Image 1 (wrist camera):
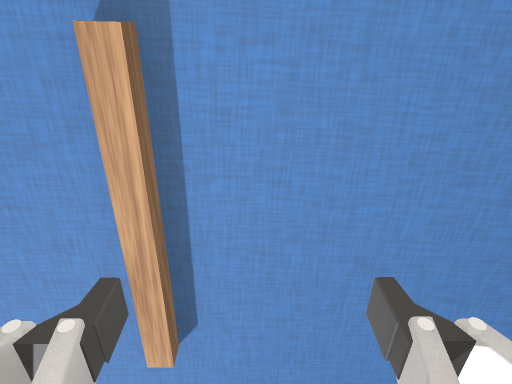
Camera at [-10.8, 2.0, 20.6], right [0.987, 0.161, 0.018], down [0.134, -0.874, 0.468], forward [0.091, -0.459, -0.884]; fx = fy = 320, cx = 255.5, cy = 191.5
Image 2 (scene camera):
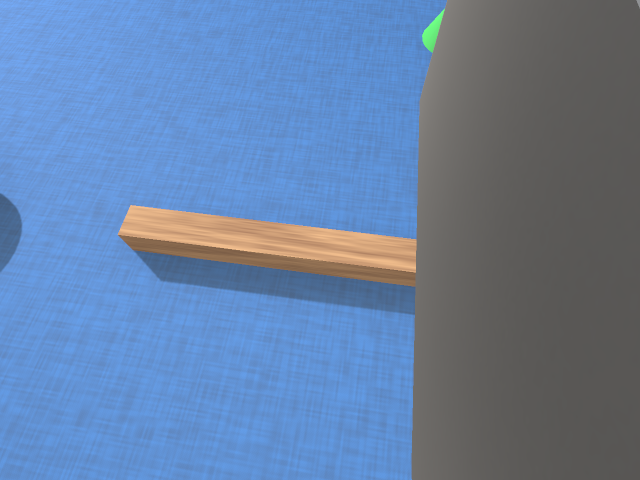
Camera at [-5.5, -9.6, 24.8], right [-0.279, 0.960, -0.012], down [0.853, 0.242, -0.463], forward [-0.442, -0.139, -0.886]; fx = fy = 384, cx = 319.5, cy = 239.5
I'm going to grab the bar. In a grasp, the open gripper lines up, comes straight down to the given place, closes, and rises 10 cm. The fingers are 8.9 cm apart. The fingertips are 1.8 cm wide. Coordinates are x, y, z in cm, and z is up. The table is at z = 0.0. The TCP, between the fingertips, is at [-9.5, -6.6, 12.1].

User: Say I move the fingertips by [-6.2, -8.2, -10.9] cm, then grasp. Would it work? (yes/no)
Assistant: yes

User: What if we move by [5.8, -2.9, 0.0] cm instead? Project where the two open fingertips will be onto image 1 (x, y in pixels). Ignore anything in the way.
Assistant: [269, 361] and [479, 359]

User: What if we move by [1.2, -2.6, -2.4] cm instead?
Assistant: [169, 300] and [358, 299]
